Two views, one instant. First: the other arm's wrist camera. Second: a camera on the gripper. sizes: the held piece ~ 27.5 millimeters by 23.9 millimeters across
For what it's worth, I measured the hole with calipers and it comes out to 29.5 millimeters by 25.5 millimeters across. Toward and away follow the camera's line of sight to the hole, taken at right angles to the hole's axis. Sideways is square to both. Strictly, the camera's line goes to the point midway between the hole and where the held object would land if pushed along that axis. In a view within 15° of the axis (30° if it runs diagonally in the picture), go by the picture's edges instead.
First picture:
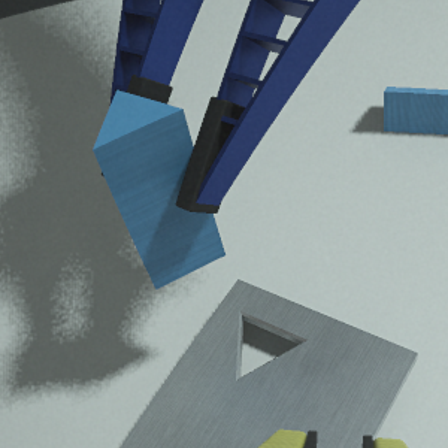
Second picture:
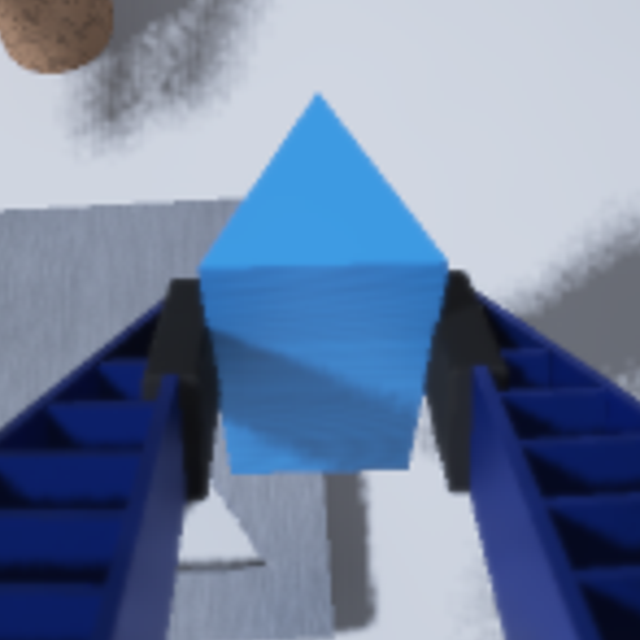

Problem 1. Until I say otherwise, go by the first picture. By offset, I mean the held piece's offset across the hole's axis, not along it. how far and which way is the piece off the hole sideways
16.9 mm left
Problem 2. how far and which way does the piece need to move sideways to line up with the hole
16.9 mm right
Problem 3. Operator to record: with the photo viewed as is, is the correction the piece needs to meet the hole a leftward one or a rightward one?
Rightward
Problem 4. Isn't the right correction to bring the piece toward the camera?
Yes
